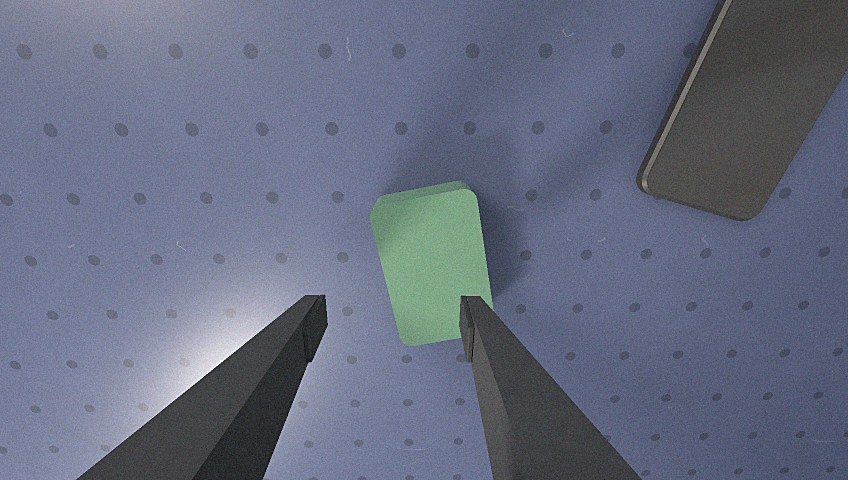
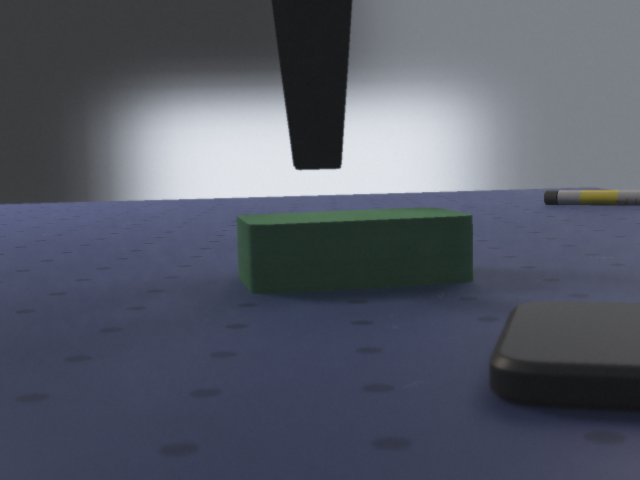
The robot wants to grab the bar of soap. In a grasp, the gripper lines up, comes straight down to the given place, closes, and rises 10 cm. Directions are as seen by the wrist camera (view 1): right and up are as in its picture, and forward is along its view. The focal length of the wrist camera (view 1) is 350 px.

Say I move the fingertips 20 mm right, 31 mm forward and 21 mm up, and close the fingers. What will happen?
It's held firmly, and lifts cleanly.
